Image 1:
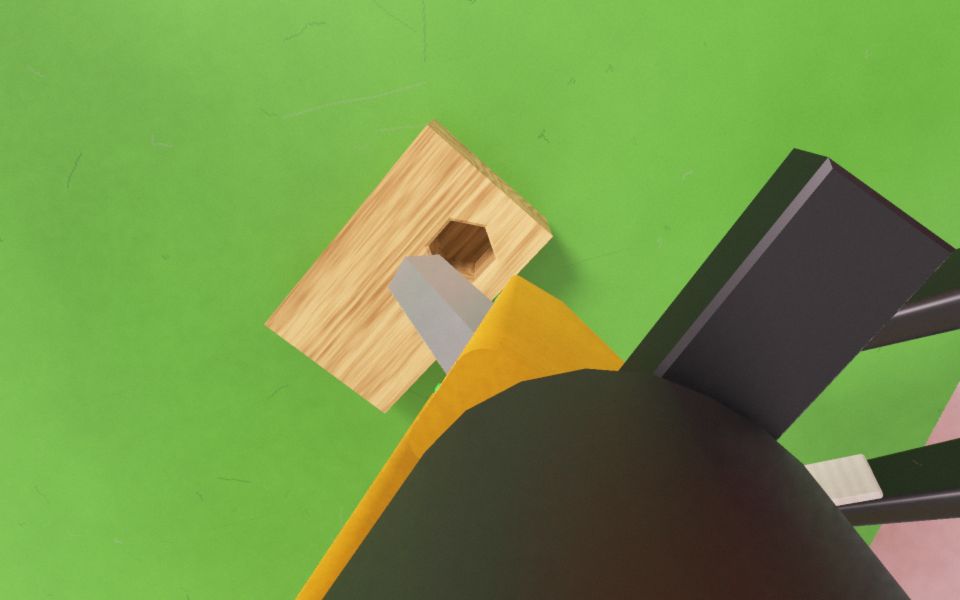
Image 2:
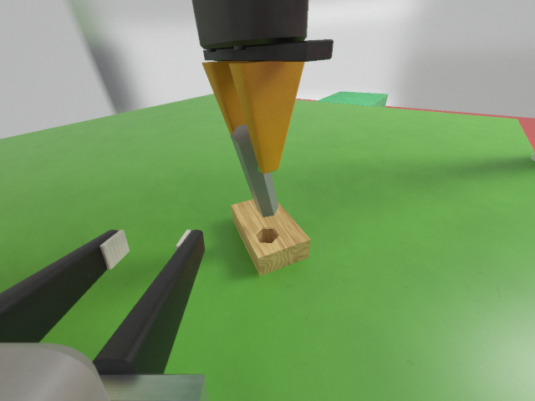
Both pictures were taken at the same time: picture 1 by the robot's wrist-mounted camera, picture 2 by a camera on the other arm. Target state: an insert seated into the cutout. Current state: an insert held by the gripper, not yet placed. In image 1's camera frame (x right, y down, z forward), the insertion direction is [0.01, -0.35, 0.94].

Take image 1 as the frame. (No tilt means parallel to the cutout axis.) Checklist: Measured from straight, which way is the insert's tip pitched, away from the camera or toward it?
The tip is pitched 6° away from the camera.
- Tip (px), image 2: [267, 208]
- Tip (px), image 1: [422, 284]
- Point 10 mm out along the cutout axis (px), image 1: [460, 262]
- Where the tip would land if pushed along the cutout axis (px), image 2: [268, 227]
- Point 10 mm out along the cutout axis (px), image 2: [266, 226]
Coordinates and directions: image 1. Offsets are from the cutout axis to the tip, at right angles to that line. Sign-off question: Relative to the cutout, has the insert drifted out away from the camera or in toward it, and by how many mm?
Out away from the camera, 4.9 mm
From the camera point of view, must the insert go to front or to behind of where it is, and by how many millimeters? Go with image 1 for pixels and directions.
To front, 4.9 mm
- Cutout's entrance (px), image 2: [266, 234]
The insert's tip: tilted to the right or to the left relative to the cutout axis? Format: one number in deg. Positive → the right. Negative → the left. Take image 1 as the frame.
-19
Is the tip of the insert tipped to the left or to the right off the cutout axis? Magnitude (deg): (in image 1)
Left, 19°
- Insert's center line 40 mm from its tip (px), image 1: [468, 337]
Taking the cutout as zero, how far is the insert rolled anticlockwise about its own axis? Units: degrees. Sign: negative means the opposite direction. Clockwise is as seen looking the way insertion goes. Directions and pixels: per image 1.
+9
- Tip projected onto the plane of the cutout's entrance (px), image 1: [429, 261]
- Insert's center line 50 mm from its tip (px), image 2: [256, 169]
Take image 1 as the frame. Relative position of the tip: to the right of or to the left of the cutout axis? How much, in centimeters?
Left, 0.92 cm
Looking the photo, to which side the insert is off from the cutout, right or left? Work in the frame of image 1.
Left
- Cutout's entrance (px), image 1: [462, 253]
